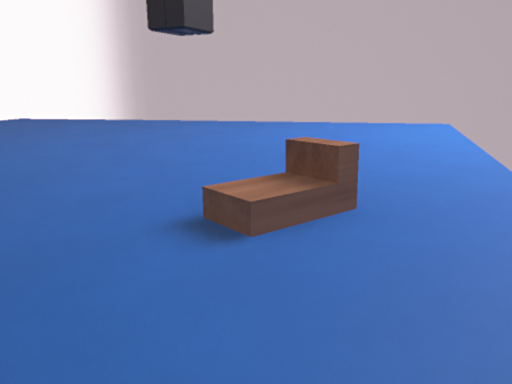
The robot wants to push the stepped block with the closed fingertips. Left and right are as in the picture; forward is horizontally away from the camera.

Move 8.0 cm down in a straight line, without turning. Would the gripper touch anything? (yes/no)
no
